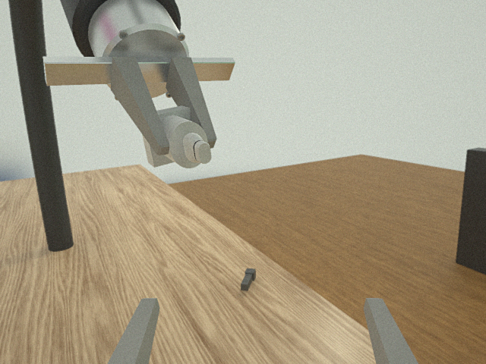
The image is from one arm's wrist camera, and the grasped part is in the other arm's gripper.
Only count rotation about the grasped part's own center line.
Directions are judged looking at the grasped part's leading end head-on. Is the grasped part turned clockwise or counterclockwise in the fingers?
counterclockwise

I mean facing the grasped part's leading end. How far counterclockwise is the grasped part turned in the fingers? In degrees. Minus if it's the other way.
+7.1

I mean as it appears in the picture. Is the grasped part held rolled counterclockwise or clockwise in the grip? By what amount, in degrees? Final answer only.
7.1 degrees counterclockwise
